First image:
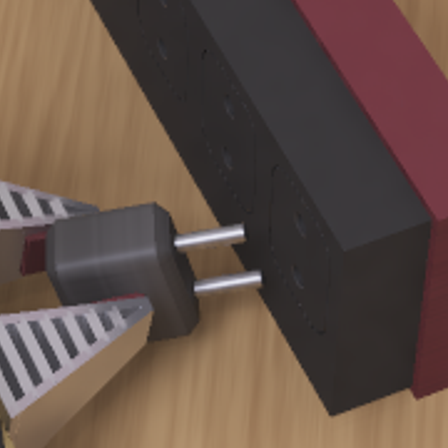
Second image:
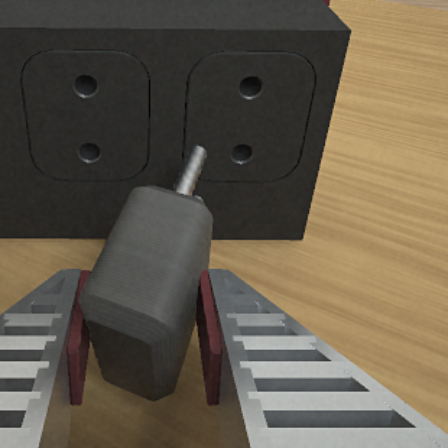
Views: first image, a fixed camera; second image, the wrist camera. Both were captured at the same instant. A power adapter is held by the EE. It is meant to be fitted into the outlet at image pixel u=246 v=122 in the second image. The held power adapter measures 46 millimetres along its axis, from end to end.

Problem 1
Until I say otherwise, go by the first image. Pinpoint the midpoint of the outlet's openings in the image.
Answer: [298, 250]

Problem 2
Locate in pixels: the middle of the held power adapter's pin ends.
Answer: [255, 255]

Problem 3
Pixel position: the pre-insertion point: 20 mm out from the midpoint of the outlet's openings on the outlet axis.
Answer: [218, 279]

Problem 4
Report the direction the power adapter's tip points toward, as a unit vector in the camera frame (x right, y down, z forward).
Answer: [0.97, -0.18, -0.14]

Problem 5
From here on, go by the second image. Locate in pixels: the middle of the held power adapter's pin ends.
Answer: [197, 176]

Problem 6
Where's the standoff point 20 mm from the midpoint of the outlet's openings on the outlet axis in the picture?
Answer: [263, 173]

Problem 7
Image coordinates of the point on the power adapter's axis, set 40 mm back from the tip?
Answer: [136, 332]

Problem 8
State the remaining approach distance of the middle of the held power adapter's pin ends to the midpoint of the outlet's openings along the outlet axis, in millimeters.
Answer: 5 mm

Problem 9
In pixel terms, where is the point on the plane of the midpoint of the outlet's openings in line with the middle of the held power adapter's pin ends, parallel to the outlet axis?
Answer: [195, 163]

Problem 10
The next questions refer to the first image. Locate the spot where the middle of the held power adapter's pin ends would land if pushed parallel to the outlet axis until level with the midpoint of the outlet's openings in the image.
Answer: [275, 248]

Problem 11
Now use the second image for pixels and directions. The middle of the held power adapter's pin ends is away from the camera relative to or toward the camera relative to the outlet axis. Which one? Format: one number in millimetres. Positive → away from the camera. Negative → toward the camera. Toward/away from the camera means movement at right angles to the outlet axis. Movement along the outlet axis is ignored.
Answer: 9

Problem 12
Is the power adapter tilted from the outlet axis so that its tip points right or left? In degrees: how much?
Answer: right, 24°

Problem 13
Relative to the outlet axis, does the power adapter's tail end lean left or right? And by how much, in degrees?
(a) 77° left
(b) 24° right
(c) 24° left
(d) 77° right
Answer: c

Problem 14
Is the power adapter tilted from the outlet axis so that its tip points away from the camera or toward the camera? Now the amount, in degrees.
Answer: toward, 8°

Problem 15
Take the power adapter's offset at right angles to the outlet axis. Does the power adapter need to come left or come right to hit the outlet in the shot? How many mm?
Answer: Right, 14 mm

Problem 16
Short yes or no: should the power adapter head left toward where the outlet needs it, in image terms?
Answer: No
